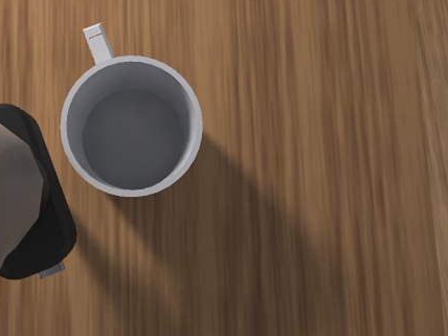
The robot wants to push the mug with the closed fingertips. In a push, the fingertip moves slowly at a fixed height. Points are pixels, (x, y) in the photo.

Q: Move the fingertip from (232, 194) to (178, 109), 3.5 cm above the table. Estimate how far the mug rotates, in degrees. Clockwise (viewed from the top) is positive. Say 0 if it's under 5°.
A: -29
